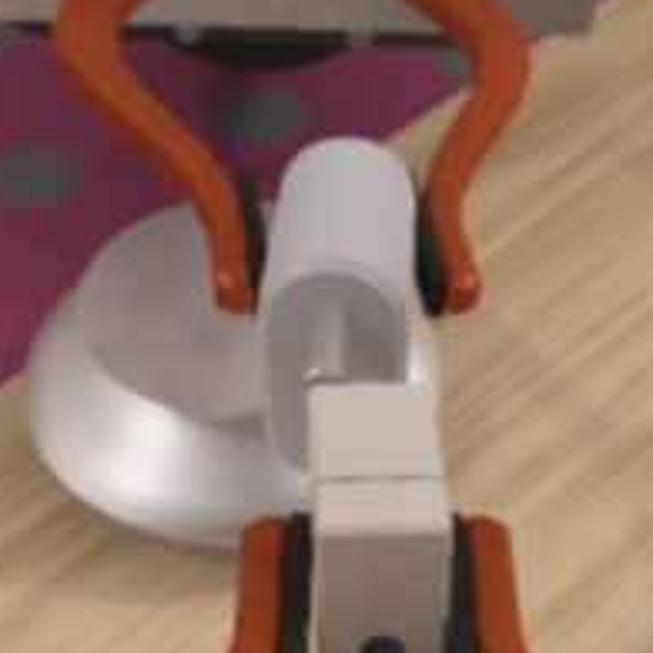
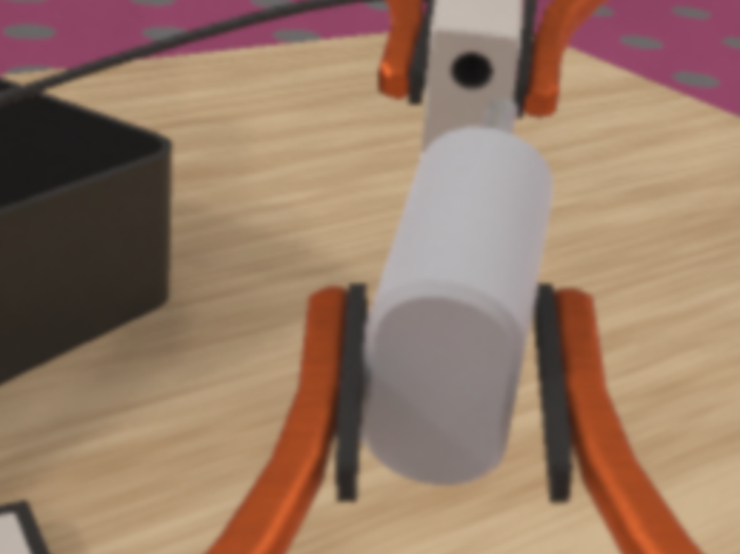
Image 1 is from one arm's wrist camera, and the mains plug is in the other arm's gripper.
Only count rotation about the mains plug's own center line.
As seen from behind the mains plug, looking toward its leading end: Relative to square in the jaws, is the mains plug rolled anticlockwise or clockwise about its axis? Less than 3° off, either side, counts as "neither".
clockwise

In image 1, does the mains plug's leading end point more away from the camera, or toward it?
toward
